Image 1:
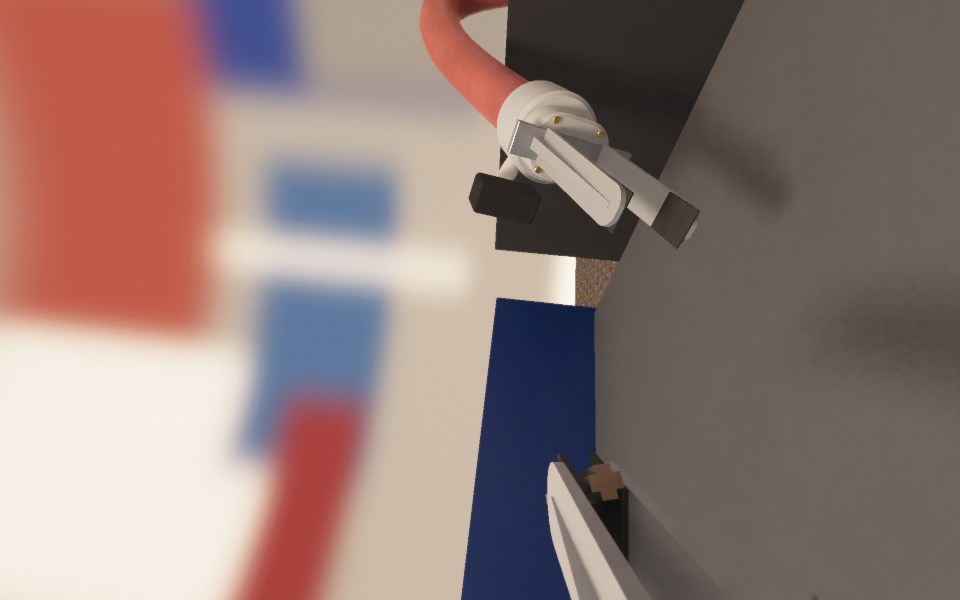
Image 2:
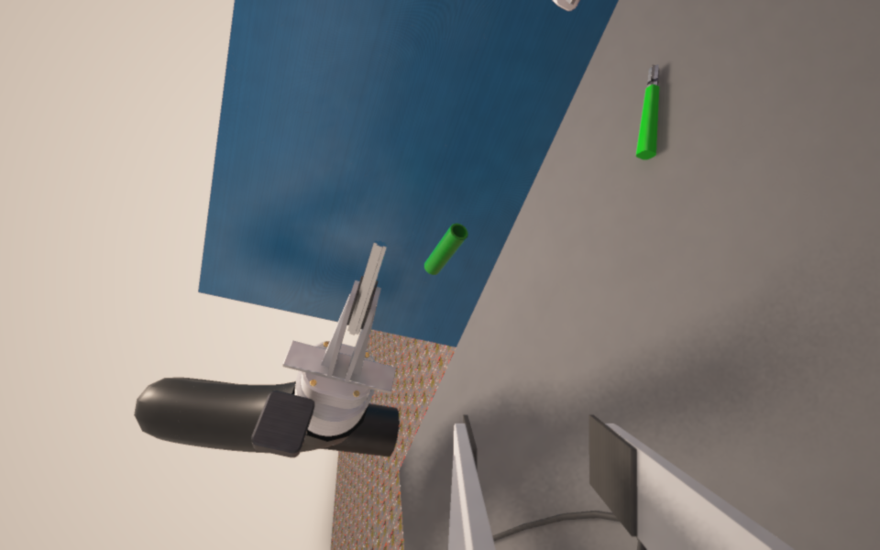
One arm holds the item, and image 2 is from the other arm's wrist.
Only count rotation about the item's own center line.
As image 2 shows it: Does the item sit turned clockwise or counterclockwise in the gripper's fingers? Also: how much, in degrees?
Clockwise, 8°

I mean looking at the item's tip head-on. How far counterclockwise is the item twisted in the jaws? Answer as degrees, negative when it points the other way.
-8

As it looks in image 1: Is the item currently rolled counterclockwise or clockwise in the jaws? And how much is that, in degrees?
Counterclockwise, 8°
